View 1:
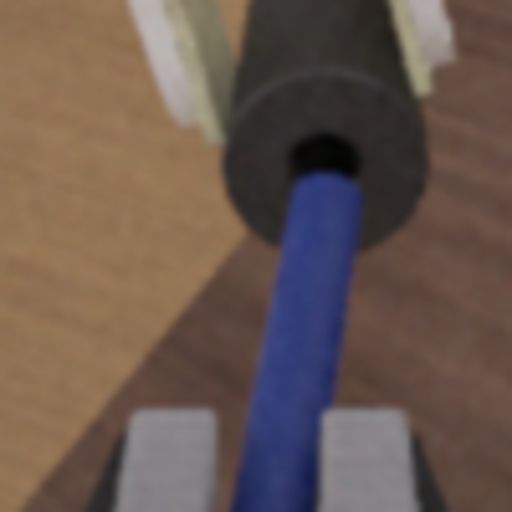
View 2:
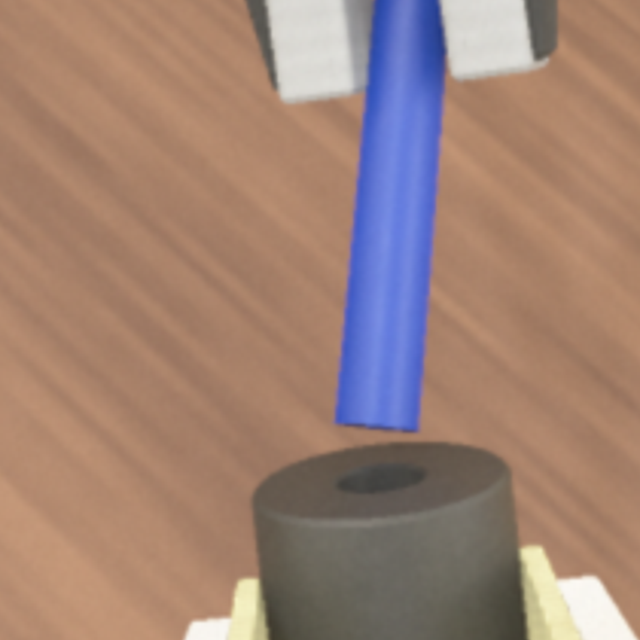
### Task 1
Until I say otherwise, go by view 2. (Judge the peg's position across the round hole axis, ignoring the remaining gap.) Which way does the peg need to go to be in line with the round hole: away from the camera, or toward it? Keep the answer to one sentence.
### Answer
It needs to go toward the camera.

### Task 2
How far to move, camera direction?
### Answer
1.5 mm toward the camera.

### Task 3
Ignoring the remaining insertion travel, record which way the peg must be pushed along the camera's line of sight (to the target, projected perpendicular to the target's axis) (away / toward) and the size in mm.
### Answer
Toward, 1.5 mm

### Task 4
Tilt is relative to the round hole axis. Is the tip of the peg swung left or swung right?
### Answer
It's swung left.

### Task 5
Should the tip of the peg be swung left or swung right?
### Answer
It should be swung right.

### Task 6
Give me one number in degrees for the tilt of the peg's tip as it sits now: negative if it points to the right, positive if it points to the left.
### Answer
+12°

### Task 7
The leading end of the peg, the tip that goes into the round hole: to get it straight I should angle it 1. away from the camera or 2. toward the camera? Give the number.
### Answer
1

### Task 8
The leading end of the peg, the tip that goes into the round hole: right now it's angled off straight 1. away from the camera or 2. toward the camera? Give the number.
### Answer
2
